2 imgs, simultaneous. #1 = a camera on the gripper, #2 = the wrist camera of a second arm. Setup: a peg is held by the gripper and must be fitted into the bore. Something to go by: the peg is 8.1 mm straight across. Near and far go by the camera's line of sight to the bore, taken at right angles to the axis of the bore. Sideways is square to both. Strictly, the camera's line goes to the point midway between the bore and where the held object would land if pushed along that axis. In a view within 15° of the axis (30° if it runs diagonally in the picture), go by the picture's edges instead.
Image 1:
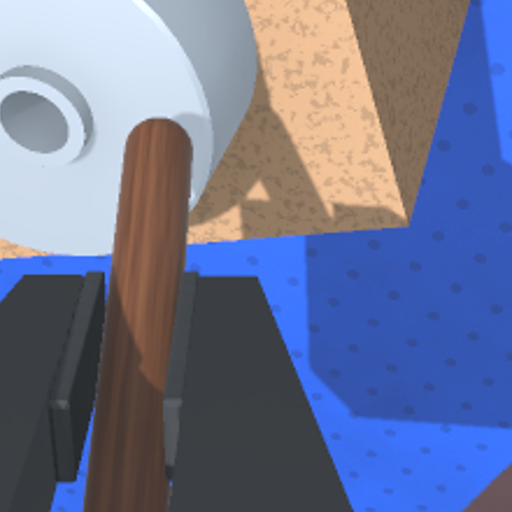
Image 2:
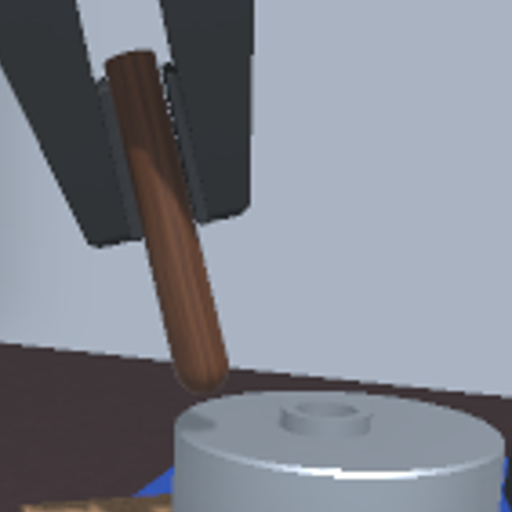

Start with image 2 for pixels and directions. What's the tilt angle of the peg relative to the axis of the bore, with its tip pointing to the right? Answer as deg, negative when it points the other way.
17
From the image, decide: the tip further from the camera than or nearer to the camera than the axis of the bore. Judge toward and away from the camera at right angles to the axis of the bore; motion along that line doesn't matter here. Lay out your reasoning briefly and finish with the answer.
Image 2: tip at [208, 393], bore at [326, 409]
Image 1: tip at [161, 125], bore at [33, 122]
Let g be the gap along the axis, d the offset away from image 2's camera, and s the offset to the right in image 2
s ≈ -17.8 mm
In image 2 it looks 1.2 mm out along the axis: 0.97 g + 0.23 d + 0.01 s = 1.2
In image 1 it looks 11.7 mm across the axis (right is positive): 0.49 d - 0.87 s = 11.7
Solving: g = 3.3 mm, d = -7.7 mm
Answer: Nearer
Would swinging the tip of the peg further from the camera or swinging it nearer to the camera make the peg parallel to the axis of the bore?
Further
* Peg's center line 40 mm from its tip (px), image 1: [133, 427]
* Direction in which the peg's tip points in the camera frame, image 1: [-0.06, -0.80, 0.59]
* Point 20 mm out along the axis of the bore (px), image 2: [334, 278]
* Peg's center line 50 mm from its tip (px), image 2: [131, 68]
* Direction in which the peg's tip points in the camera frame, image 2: [0.24, 0.97, -0.07]
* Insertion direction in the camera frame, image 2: [-0.05, 0.98, 0.17]
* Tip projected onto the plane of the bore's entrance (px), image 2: [207, 415]
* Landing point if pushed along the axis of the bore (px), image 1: [170, 111]
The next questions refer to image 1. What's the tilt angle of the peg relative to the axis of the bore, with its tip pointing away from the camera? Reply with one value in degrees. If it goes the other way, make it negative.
-5
